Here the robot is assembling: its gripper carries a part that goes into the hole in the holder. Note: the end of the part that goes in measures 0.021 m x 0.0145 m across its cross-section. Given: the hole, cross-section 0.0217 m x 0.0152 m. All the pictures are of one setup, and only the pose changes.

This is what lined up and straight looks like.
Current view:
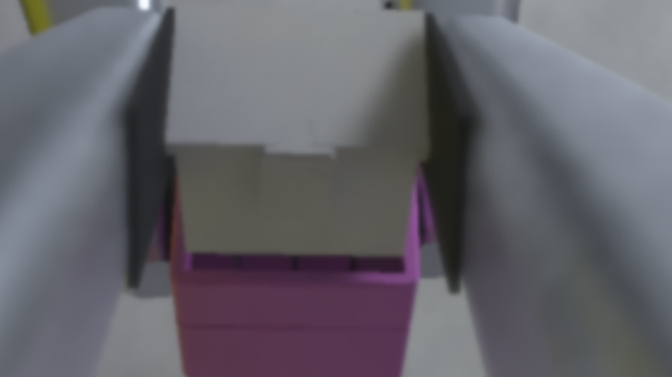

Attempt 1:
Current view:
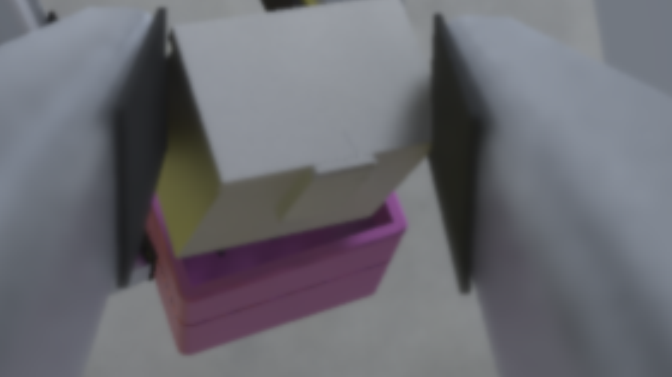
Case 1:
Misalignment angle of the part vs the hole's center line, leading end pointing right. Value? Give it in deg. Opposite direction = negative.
-12.1
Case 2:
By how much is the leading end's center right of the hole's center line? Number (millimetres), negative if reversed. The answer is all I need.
-2
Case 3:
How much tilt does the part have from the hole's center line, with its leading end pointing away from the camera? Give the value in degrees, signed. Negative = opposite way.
-5.6
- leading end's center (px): (253, 171)
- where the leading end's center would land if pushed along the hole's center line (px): (251, 184)
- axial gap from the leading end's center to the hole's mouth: 4 mm

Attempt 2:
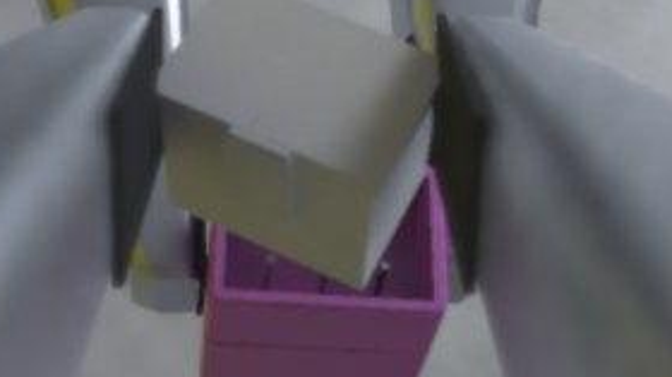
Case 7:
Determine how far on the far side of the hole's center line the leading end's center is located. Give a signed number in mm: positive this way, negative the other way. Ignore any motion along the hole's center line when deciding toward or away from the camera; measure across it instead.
-1
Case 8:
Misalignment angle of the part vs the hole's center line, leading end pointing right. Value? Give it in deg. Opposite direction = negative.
+5.0
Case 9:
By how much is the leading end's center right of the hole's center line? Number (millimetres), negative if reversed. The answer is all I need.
-4
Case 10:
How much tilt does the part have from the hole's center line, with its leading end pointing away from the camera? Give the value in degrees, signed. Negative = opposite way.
+1.2
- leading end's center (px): (298, 191)
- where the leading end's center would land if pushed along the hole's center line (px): (290, 232)
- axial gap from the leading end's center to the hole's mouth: 8 mm
